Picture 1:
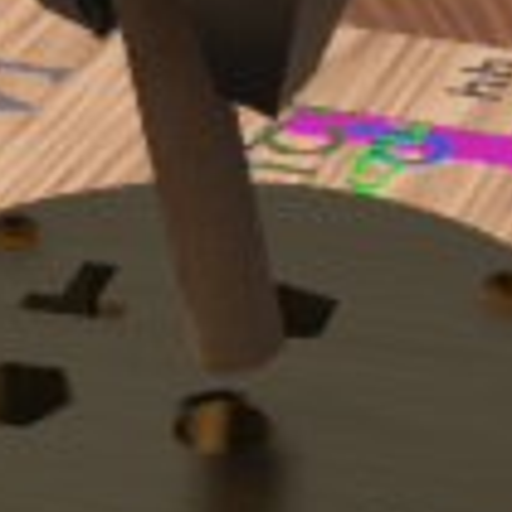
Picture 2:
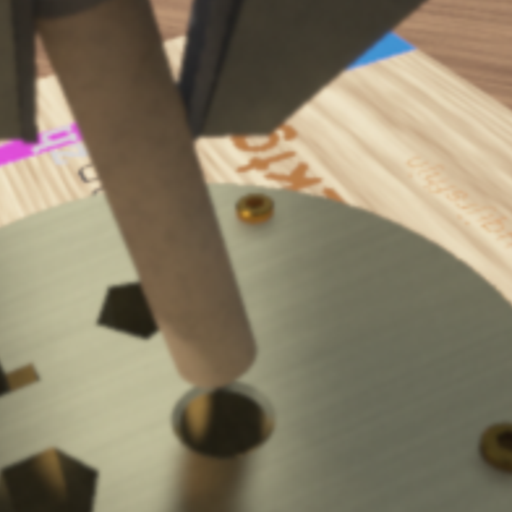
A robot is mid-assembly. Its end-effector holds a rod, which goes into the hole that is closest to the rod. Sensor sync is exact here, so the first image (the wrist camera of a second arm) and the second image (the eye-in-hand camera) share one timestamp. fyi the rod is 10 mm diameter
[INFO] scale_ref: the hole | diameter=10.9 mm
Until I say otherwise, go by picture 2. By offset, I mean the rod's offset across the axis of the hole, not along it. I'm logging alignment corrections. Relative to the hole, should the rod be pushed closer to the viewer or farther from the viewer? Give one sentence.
It should be pushed closer to the viewer.
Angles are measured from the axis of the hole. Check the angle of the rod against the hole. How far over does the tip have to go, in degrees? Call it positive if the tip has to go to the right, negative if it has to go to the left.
-10.8°
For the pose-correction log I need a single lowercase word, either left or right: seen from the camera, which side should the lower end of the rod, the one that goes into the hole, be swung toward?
left
